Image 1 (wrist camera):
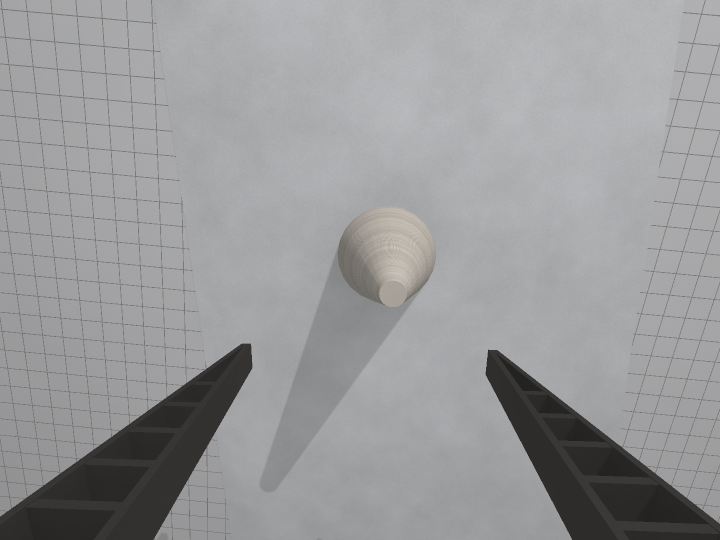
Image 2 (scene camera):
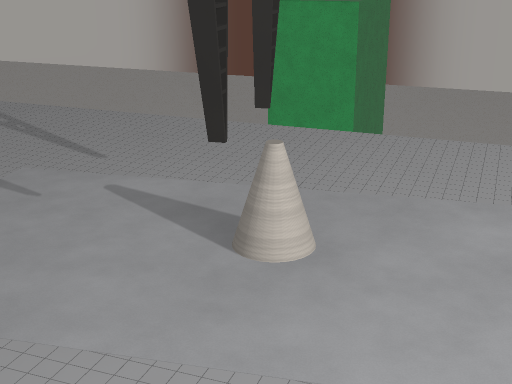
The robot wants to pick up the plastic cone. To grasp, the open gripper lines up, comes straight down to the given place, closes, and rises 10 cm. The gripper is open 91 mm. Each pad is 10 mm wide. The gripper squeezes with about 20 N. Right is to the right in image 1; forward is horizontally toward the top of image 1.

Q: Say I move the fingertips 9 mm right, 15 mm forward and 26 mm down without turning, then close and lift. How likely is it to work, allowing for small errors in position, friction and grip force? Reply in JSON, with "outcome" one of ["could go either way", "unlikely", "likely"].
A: {"outcome": "could go either way"}

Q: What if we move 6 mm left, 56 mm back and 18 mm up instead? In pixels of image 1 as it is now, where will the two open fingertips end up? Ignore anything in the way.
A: (232, 512) and (472, 521)

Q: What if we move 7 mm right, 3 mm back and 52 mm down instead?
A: (296, 314) and (471, 318)

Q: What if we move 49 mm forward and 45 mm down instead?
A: (274, 216) and (468, 220)

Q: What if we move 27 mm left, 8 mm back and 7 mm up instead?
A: (175, 382) and (416, 389)

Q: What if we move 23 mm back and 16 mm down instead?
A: (265, 386) and (472, 392)

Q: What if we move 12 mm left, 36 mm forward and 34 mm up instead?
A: (163, 294) and (486, 302)
